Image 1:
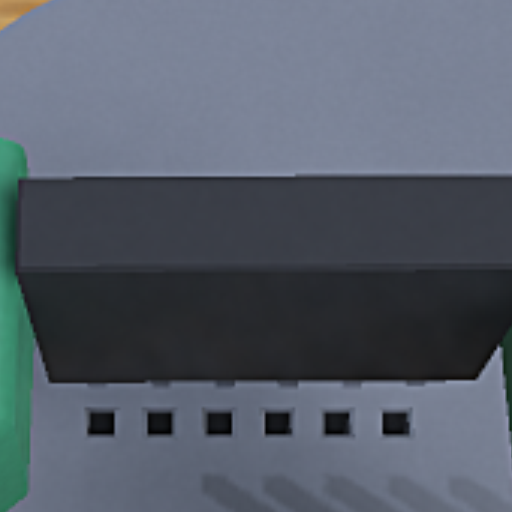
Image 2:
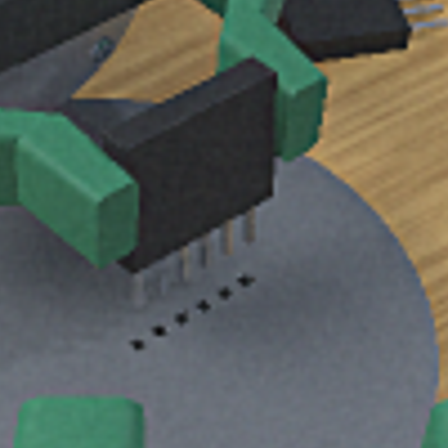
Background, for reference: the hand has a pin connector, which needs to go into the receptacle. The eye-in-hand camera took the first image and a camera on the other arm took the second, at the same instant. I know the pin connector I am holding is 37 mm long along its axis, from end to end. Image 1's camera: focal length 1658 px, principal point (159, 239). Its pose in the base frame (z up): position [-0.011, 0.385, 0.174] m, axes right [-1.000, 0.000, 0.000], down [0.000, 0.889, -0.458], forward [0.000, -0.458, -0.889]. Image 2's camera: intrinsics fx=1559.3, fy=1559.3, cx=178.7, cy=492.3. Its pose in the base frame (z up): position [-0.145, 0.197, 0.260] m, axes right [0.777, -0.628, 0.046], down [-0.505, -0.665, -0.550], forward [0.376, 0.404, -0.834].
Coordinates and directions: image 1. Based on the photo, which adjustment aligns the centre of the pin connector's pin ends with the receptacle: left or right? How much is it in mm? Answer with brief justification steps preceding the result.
Leading end at (256, 378), receptacle at (248, 422)
Gap along the axis ≈ 10.6 mm
Pushed straight in, it lands at (249, 425)
Its miss has a component of 1.4 px right
Scale that way ≈ 11.64 px/mm
Offset = 1.4 / 11.64 = 0.1 mm
Answer: 0.1 mm left

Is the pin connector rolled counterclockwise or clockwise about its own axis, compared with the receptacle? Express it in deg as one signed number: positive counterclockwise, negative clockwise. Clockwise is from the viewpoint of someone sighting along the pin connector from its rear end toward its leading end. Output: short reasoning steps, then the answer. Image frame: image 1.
Across its leading end, its midline runs from (88, 379) to (423, 377)
Matched to the receptacle, that would run from (88, 379) to (423, 377)
So it's rolled about 0°
Answer: 0

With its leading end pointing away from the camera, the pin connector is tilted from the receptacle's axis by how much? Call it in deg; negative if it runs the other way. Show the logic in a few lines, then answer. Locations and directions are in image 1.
Leading end at (256, 378)
30 mm back along its center line: (274, 257)
If it were straight, that would be at (280, 200)
The difference has a component of 55.4 px closer to the camera
At about 13.76 px/mm, that's 55.4 / 13.76 = 4.0 mm
Its rear end leans asin(4.0 / 30) = 8° that way, so its leading end points farther from the camera
Answer: 8

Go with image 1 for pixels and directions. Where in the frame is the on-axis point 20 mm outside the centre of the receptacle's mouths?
(261, 327)

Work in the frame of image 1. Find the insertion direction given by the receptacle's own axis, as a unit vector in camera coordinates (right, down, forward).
[0.00, 0.46, 0.89]

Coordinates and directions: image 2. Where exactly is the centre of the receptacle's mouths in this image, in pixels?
(193, 310)

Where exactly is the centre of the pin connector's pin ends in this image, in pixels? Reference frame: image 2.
(195, 271)

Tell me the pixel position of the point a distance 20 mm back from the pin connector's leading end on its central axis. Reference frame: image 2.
(192, 182)

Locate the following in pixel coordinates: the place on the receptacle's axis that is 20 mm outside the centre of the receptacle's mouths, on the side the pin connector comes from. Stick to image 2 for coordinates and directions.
(199, 236)

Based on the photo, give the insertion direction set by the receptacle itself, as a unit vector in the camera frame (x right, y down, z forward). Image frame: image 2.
[-0.05, 0.55, 0.83]

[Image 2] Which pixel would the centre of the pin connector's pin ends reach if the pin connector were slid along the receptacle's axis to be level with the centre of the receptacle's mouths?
(191, 310)

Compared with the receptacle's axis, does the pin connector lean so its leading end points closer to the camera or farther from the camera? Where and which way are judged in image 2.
Closer
